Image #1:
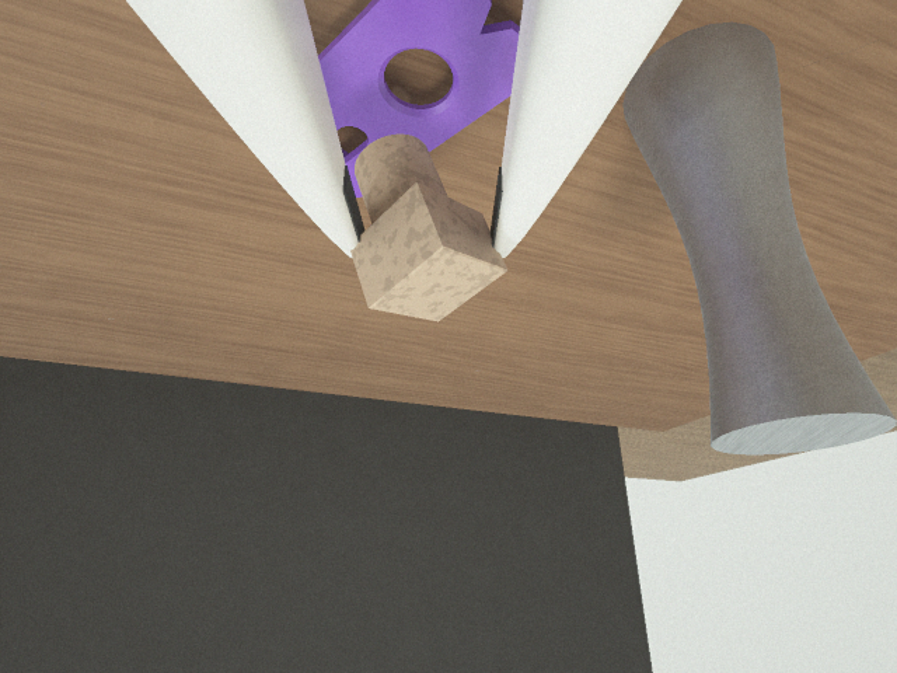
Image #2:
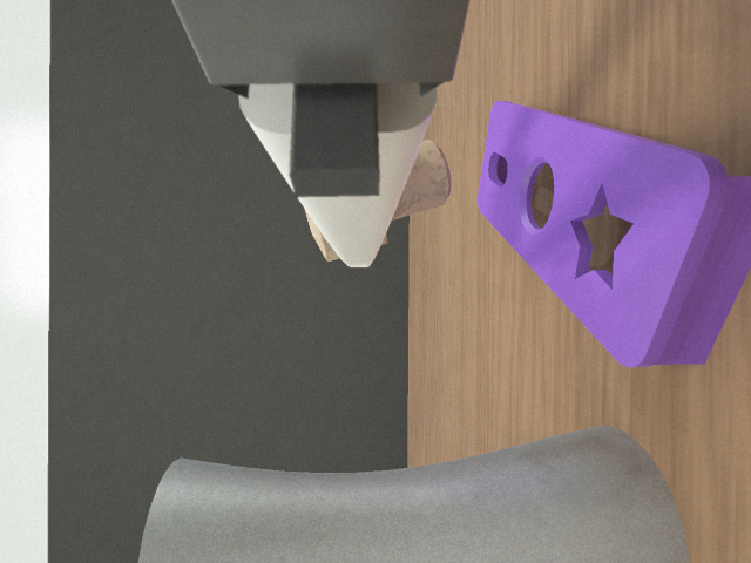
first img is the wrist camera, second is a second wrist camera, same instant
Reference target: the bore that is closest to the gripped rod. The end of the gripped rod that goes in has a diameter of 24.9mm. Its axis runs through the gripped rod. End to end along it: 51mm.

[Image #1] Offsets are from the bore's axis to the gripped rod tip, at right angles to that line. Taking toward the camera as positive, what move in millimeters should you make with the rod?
-1.0 mm

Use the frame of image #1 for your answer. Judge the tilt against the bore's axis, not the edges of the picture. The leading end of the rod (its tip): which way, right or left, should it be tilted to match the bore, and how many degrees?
Right, 19.0°

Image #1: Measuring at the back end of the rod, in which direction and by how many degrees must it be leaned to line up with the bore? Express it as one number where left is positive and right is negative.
+19.0°

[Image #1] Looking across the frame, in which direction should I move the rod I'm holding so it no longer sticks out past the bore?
To the right.

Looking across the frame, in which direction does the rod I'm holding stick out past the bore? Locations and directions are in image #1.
To the left.
